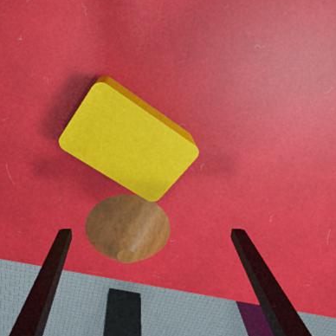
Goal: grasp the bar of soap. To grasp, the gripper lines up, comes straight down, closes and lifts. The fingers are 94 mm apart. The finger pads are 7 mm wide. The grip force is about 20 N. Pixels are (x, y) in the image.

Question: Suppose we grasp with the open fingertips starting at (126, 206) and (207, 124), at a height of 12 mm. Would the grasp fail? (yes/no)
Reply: no
